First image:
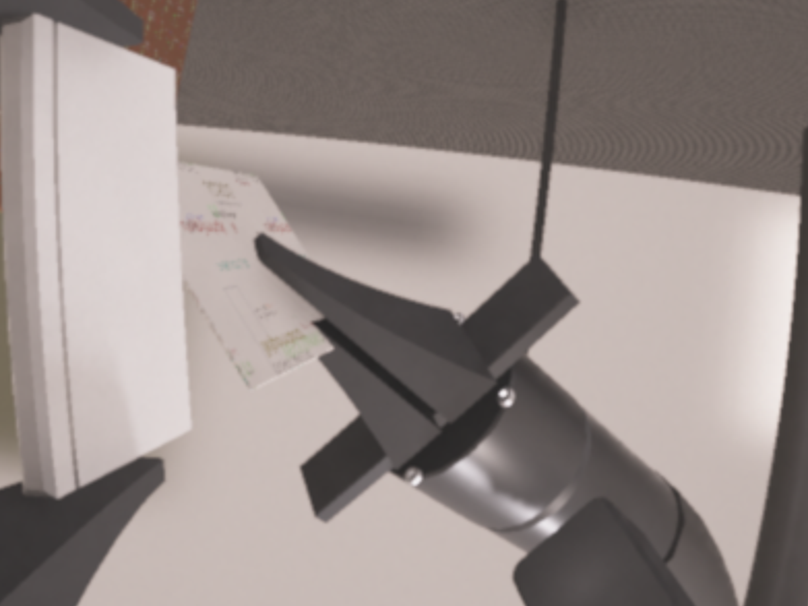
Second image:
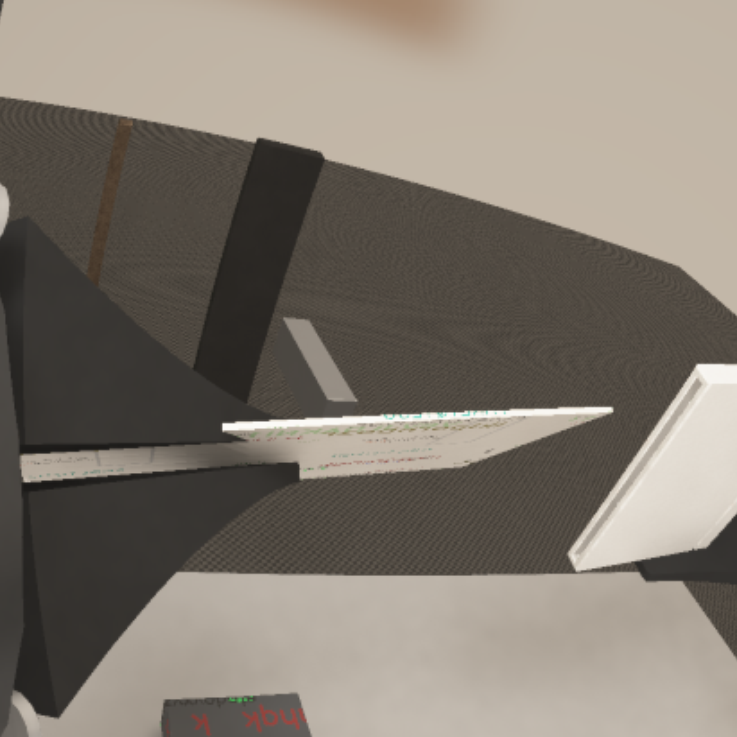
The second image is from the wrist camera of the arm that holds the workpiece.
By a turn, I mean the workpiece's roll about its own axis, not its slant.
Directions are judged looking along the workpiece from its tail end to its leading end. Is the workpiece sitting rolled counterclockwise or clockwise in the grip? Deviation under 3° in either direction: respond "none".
Counterclockwise

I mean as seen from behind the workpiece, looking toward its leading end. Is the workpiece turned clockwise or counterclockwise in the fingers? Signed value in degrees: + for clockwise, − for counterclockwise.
-9

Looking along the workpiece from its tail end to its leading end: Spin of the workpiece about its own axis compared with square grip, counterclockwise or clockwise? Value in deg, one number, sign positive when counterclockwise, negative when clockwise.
9

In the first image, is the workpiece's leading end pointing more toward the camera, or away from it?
Toward

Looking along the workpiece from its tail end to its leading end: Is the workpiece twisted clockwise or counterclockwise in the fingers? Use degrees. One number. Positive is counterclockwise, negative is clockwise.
9
